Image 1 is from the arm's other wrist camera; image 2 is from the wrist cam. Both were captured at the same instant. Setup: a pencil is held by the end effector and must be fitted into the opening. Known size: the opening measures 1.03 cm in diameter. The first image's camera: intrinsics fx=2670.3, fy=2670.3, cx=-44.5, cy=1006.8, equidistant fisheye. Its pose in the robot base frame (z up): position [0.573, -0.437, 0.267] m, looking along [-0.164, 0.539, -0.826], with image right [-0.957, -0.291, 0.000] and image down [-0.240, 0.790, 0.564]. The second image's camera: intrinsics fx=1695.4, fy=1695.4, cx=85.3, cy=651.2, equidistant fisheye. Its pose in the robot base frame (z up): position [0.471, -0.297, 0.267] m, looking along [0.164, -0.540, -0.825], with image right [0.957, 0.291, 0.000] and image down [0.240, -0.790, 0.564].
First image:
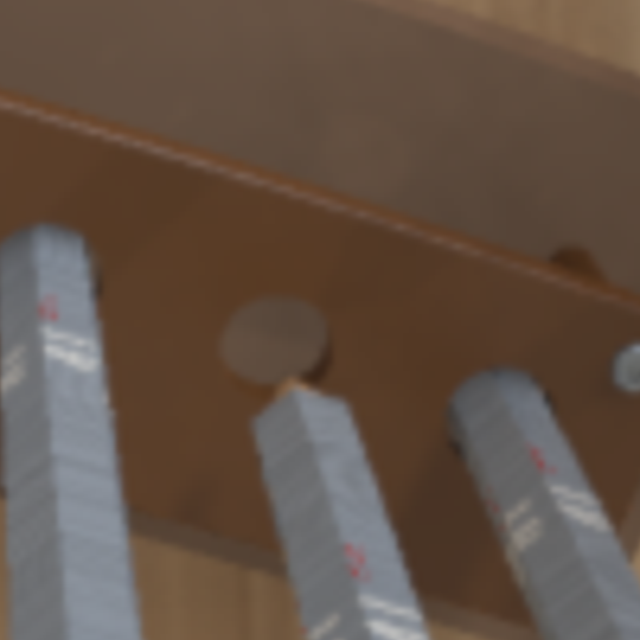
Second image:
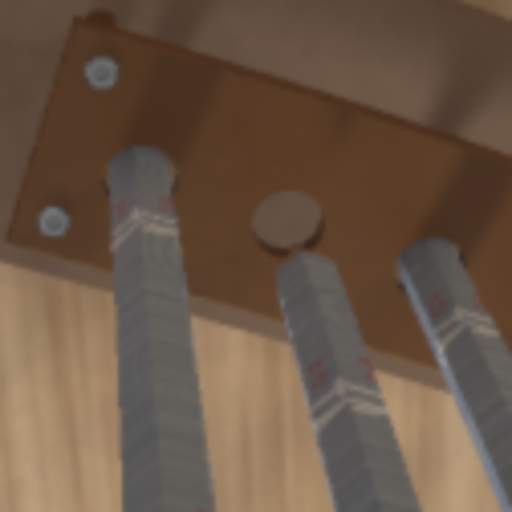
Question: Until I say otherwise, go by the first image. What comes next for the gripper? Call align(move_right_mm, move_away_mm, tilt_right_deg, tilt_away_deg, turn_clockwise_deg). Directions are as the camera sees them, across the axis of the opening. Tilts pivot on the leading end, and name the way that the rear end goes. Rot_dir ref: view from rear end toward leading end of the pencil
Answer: align(0.1, 0.2, 0, 0, 0)
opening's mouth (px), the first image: (277, 349)
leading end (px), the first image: (286, 380)
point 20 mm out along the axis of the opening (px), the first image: (303, 432)
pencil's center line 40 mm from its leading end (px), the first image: (345, 573)
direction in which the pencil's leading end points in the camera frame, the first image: [0.00, -0.56, 0.83]
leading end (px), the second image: (295, 246)
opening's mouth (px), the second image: (288, 225)
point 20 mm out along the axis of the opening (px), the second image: (305, 277)
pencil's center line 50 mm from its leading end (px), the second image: (345, 406)
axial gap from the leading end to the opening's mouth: 8.1 mm
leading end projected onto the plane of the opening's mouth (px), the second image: (289, 226)
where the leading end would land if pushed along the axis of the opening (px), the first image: (276, 348)
